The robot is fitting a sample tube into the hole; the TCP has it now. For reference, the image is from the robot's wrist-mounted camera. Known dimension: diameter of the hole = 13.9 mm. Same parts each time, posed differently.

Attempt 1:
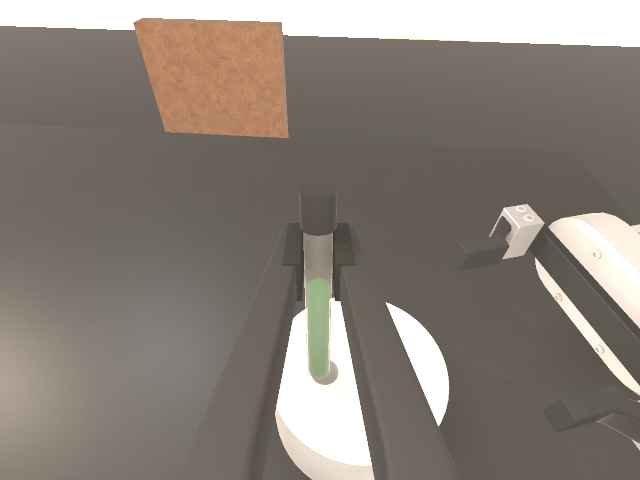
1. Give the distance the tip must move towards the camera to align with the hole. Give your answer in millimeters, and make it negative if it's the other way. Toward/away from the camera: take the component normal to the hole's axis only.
-3

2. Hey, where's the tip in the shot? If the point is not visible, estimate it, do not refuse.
(318, 370)

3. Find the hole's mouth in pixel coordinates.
(324, 371)

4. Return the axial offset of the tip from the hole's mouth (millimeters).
6

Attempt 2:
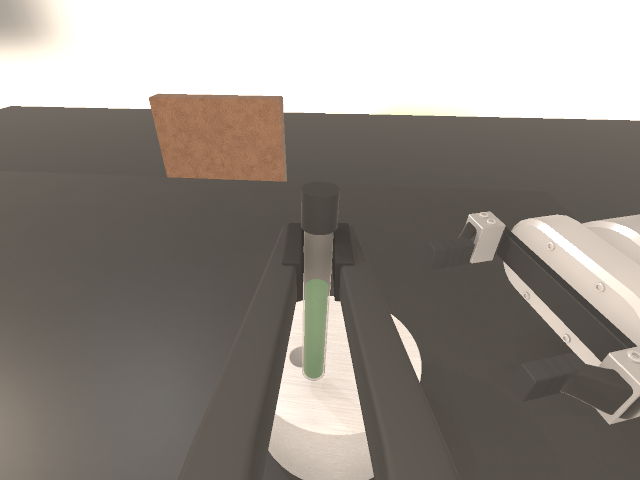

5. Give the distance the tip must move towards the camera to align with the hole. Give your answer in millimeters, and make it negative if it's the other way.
-15

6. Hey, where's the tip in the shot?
(313, 372)

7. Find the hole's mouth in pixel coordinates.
(302, 356)

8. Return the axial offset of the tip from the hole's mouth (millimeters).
6

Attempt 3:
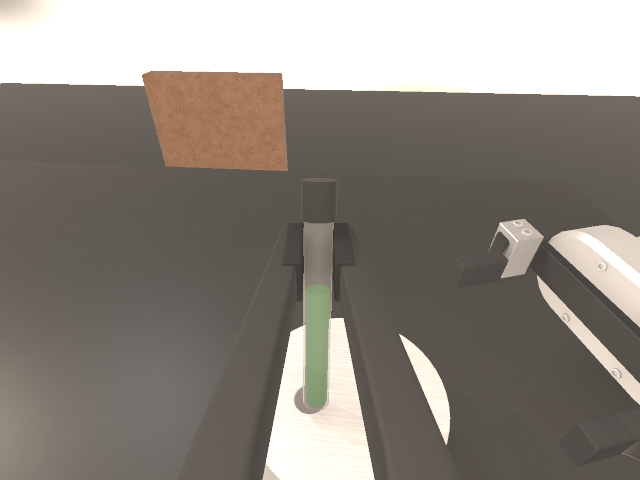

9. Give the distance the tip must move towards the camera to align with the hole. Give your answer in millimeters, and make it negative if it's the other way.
-4

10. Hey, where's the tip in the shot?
(316, 402)

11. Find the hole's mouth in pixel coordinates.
(309, 398)

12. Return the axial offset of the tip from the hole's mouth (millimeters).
4

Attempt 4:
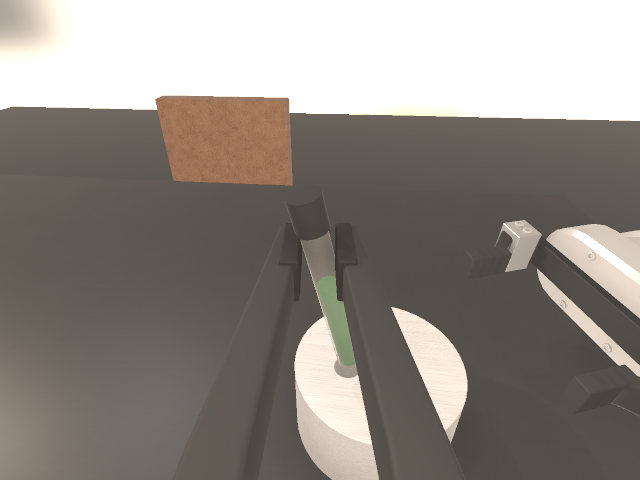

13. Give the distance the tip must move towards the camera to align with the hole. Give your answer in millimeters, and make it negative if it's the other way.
-6

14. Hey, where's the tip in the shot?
(349, 359)

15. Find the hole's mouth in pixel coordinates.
(347, 366)

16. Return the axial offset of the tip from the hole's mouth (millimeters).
13

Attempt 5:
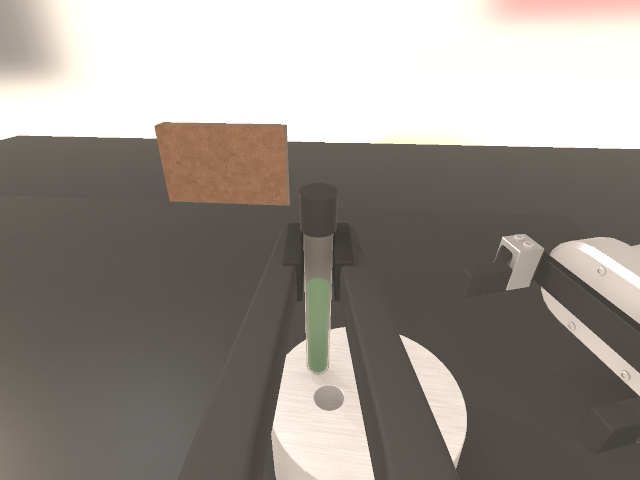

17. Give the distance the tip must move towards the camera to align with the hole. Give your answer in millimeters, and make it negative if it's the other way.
15

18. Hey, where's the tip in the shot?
(317, 366)

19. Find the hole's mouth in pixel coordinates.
(329, 396)

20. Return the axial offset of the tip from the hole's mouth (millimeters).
4

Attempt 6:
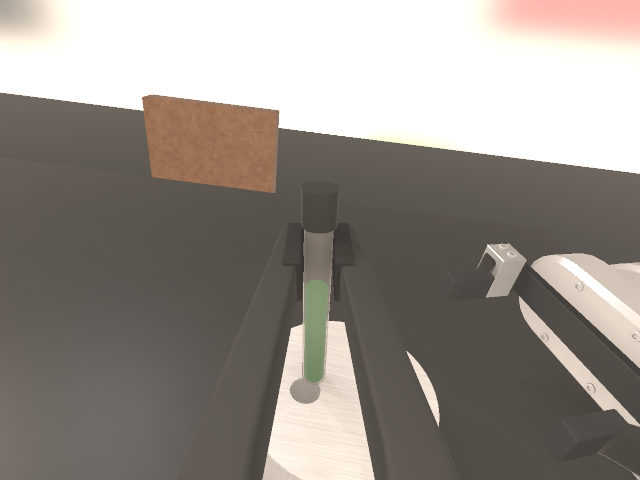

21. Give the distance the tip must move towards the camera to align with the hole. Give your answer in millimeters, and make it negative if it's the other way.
8

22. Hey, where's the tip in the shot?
(313, 376)

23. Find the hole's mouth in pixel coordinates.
(305, 390)

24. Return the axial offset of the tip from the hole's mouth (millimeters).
1

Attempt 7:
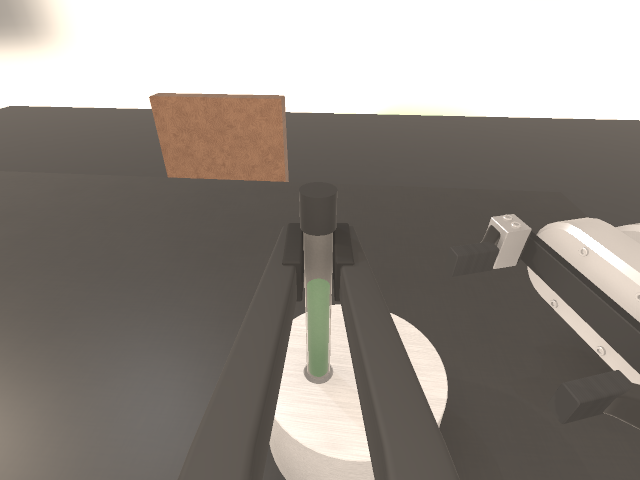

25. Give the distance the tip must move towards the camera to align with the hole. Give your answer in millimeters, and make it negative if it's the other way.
0

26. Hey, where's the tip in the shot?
(318, 370)

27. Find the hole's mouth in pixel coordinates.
(318, 371)

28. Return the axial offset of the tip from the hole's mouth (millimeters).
0
